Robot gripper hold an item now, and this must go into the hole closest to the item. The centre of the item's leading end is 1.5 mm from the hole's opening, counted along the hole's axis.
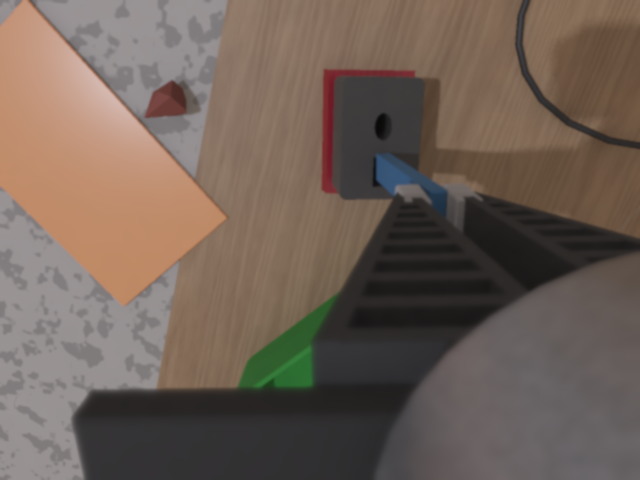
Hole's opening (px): (381, 172)
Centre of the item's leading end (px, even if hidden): (382, 166)
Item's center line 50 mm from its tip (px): (413, 190)
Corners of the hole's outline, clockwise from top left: (373, 157), (389, 157), (388, 186), (372, 186)
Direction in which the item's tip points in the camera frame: [-0.11, -0.31, 0.94]
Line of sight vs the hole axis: 17°
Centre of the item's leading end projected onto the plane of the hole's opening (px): (381, 165)
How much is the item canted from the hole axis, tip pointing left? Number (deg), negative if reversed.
-1
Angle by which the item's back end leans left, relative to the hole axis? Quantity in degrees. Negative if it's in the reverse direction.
1
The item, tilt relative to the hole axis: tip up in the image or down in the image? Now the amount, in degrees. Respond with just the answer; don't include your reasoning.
0°
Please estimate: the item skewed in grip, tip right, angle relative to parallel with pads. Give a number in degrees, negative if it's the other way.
-7
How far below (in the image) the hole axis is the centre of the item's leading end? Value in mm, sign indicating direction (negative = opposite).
-3.0
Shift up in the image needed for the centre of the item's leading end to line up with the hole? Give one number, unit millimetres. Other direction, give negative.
-3.0
